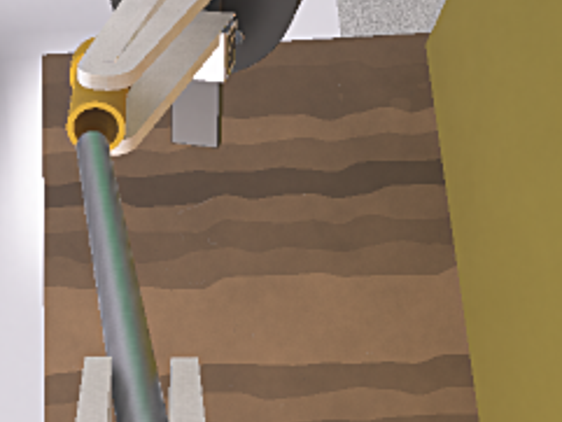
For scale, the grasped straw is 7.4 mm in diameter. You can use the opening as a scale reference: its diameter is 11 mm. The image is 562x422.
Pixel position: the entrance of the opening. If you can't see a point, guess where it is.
[95, 128]

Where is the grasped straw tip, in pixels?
[92, 146]

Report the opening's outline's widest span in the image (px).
46 px

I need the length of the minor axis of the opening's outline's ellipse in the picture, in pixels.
41 px

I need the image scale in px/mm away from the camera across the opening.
3.8

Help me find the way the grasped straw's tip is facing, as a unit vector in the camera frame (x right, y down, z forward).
[-0.14, -0.47, 0.87]

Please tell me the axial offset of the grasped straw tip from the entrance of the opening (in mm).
16.9 mm

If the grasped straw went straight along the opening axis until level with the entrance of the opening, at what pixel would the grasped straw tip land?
[96, 114]

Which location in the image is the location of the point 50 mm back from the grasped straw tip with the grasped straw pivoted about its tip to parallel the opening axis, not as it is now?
[79, 272]

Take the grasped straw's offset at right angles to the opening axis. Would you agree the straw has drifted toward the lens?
Yes

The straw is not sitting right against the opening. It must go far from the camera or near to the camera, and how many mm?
Far from the camera, by 3.7 mm.
